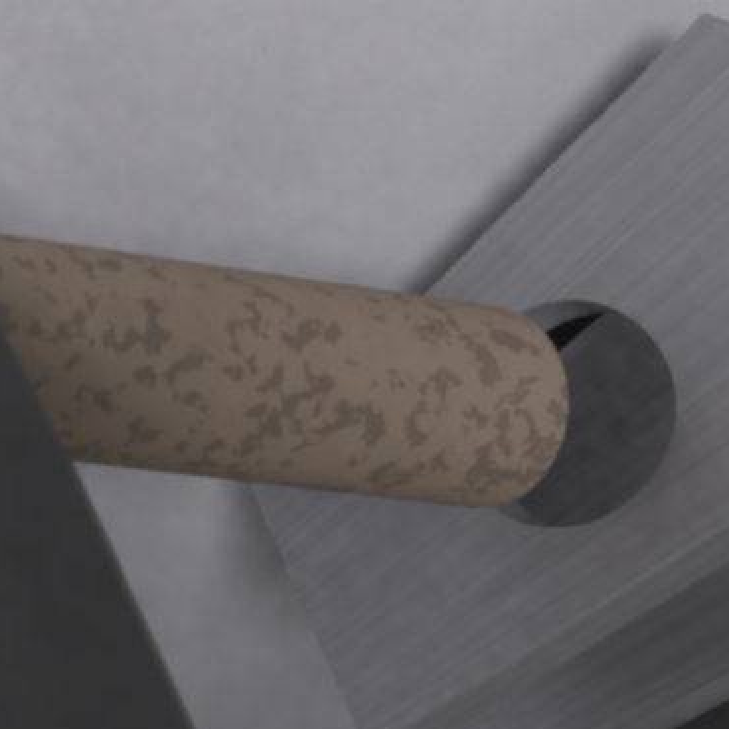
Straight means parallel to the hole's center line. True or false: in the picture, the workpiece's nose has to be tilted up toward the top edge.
False

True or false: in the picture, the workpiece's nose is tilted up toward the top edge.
True

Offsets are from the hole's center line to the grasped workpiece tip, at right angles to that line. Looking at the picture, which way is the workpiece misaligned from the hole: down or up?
Down

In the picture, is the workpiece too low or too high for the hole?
It's too low in the picture.

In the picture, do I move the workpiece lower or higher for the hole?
Move it higher in the picture.

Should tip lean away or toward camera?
away

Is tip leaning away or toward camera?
toward

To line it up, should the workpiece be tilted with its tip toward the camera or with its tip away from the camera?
Tilt it 5° with its tip away from the camera.

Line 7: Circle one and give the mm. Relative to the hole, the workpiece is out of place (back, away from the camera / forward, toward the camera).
Back, away from the camera, 1.2 mm

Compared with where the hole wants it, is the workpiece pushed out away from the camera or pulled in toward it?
Pushed out

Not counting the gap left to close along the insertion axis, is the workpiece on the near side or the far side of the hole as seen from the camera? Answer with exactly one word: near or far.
far
